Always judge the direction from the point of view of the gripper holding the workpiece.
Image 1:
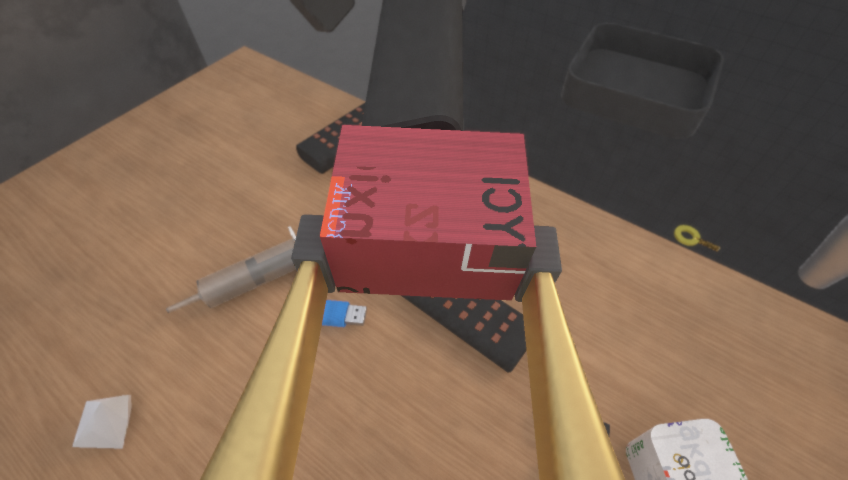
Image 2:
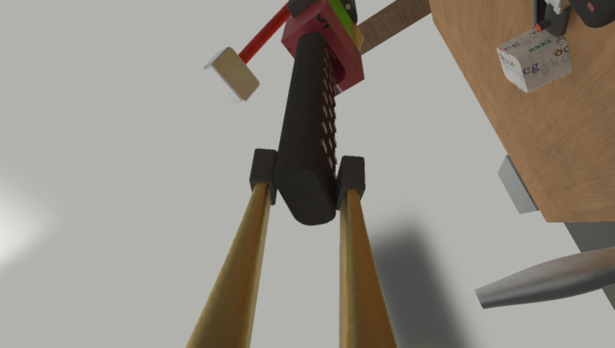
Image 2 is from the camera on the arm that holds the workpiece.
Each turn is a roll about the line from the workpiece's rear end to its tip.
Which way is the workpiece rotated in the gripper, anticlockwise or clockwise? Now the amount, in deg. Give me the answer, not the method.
22 deg anticlockwise
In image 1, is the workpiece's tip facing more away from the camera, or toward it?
Toward
